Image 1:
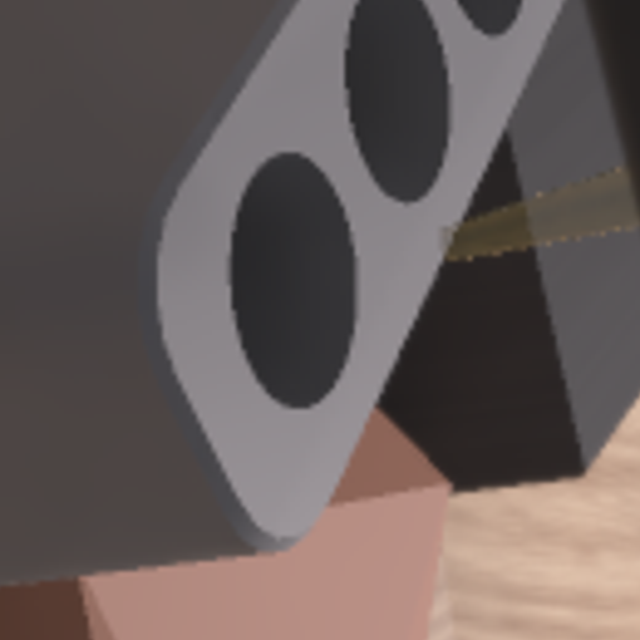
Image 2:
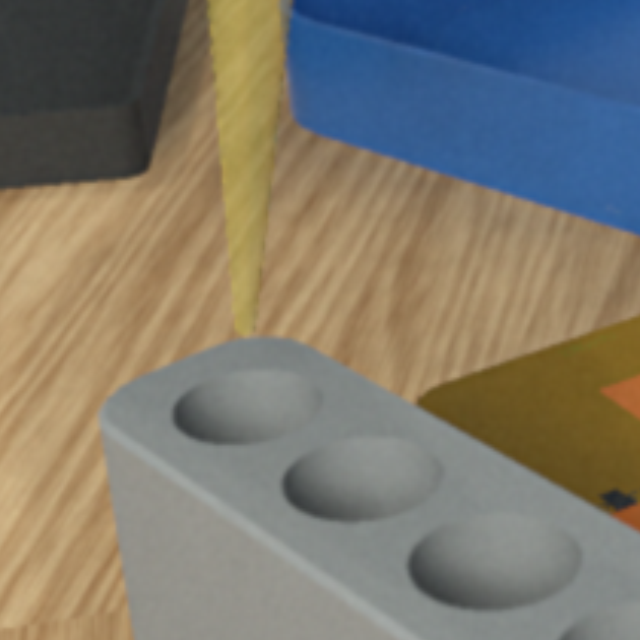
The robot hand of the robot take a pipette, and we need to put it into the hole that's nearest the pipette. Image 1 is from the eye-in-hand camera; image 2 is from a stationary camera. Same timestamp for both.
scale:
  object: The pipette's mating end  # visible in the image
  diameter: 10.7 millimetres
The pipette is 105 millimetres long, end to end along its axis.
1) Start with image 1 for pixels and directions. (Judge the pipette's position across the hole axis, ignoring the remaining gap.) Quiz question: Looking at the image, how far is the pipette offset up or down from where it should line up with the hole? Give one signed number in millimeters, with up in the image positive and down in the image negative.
+1 mm
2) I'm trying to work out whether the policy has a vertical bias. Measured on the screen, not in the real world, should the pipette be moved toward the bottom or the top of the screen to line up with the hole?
Bottom
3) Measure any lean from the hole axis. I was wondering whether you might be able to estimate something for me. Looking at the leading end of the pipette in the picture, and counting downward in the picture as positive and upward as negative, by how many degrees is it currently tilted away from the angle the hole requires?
+7°
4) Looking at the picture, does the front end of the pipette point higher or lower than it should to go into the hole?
lower
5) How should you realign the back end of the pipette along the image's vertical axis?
Tilt it down
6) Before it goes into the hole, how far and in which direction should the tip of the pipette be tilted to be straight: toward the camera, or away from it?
7° away from the camera
